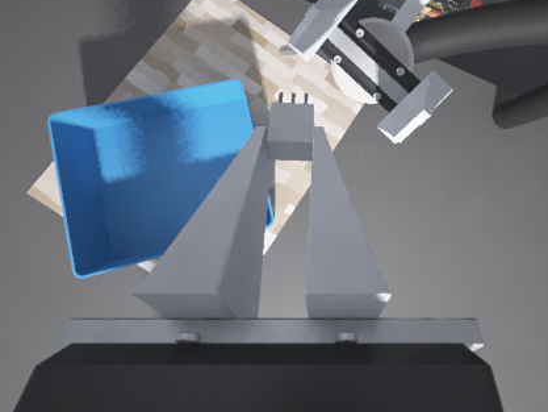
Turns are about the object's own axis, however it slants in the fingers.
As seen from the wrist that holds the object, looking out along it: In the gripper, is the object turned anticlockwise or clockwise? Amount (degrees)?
4.9 degrees clockwise
